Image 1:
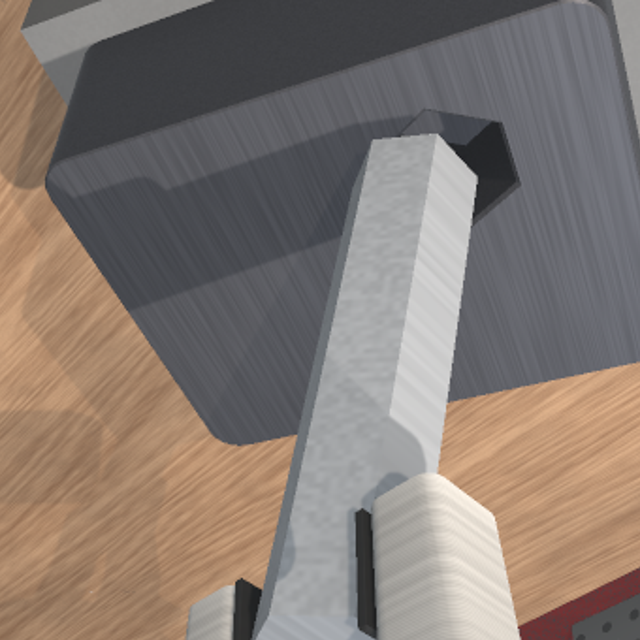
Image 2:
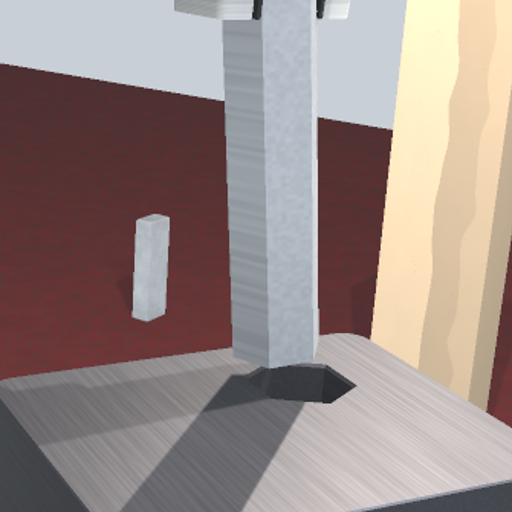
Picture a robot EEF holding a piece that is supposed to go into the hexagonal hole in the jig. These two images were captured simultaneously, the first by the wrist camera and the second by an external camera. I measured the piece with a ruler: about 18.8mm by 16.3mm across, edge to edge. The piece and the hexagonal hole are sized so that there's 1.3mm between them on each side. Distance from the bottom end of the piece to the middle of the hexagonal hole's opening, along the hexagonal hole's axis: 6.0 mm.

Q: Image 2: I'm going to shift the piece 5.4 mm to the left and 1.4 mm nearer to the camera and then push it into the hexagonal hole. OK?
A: No. That move goes the wrong way. Swing the piece's back end 5° to the right and 3° further from the camera, pivoting on its tip. Roll it 22° clockwise, as seen from its back end. Shift the piece 5.4 mm to the right and 1.4 mm nearer to the camera. Then push it straight in.
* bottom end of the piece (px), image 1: (414, 183)
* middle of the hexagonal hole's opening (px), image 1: (446, 172)
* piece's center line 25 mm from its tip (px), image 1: (392, 303)
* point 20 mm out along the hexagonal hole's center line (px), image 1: (446, 260)
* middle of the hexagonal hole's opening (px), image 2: (299, 381)
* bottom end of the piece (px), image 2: (276, 349)
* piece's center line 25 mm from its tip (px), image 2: (273, 234)
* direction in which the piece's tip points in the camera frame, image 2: [0.07, 0.93, 0.37]
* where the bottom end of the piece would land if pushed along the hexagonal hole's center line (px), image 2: (273, 376)
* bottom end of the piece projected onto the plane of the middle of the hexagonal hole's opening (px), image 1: (414, 157)
